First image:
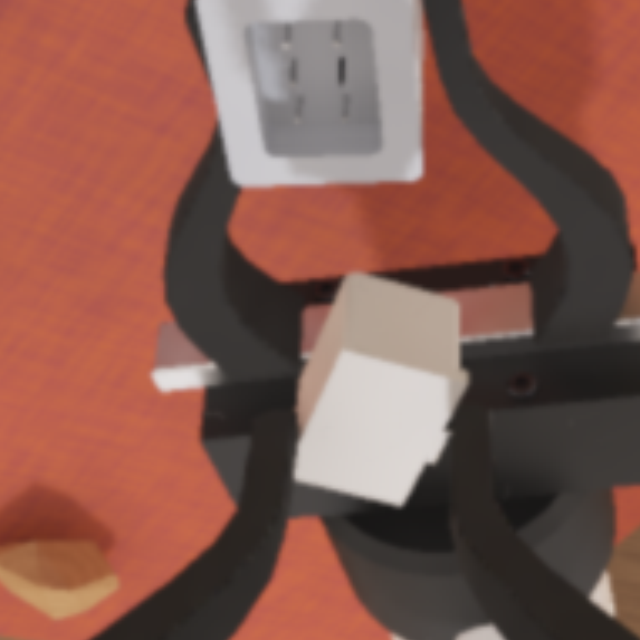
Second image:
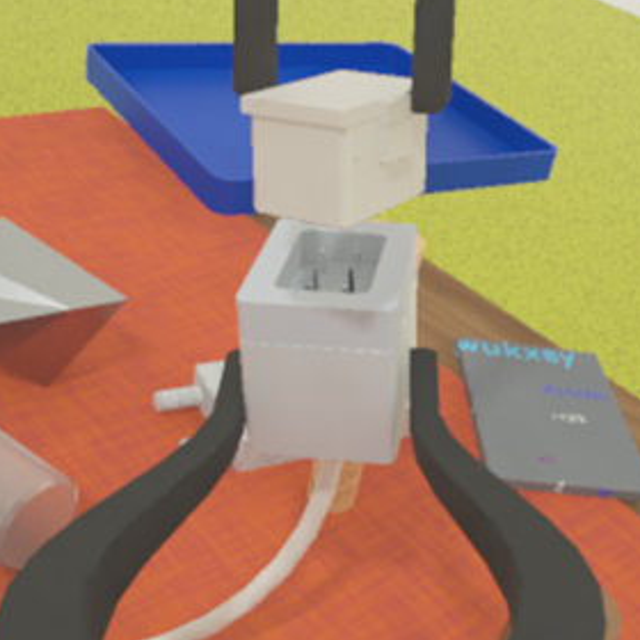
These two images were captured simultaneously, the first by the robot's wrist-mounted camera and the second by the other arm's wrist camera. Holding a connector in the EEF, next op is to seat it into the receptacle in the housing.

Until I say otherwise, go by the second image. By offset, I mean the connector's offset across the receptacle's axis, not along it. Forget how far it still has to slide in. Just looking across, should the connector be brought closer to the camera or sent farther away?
farther away

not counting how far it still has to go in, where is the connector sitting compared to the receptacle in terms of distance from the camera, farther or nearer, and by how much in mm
nearer, 24.2 mm

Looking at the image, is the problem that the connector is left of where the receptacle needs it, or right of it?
It's right of it.

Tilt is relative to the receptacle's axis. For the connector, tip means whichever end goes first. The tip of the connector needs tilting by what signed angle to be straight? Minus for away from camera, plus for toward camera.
-7°

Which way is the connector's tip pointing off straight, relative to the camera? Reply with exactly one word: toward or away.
toward
